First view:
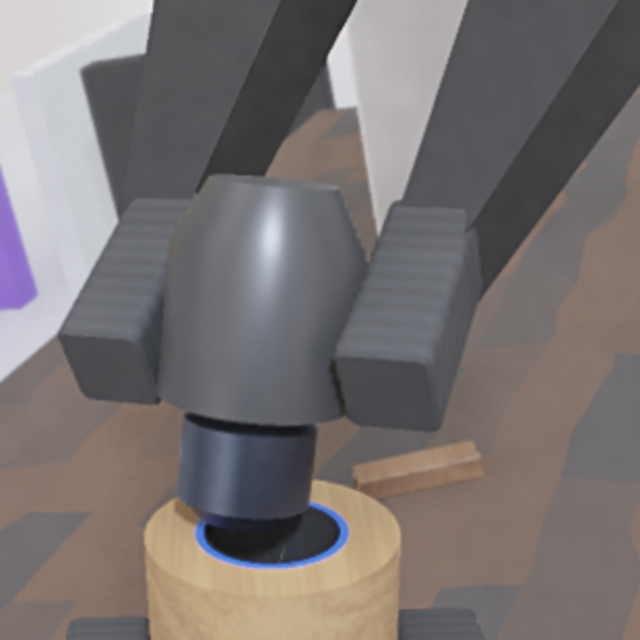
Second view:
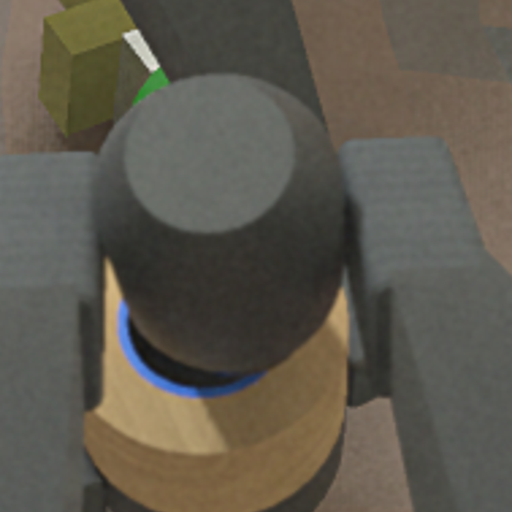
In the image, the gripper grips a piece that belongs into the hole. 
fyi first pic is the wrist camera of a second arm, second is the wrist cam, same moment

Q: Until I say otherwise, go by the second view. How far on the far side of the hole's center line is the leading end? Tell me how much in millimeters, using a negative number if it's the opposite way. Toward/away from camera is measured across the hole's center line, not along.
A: 0.0

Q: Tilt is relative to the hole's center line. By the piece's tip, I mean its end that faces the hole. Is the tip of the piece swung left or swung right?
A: It's swung right.

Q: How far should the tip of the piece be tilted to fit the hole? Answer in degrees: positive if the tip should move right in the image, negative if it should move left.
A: -3°

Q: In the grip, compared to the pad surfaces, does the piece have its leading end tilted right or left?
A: Right

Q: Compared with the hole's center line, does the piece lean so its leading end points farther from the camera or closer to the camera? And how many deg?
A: Farther, 11°

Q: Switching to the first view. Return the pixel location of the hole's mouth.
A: (271, 531)

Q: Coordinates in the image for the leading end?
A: (241, 516)

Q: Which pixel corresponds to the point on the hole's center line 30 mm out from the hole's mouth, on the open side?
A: (268, 282)

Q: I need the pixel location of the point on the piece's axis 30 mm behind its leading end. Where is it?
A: (266, 259)

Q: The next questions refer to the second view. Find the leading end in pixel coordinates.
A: (239, 309)

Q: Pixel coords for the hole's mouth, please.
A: (203, 318)

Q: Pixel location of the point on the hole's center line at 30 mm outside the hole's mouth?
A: (189, 148)

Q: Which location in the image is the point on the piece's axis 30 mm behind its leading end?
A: (217, 192)

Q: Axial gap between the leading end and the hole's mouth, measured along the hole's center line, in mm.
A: 1.4 mm

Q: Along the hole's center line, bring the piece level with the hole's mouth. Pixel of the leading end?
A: (240, 316)

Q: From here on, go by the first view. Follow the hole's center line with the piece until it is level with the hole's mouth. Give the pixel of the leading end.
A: (241, 526)

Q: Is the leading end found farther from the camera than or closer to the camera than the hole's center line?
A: Farther

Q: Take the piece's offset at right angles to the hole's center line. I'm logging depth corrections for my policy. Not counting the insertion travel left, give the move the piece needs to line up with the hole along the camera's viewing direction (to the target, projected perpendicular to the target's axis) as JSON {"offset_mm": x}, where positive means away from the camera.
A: {"offset_mm": -1.4}

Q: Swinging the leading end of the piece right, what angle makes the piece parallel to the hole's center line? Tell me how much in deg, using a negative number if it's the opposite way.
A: 7

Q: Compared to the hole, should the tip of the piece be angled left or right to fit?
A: Right.
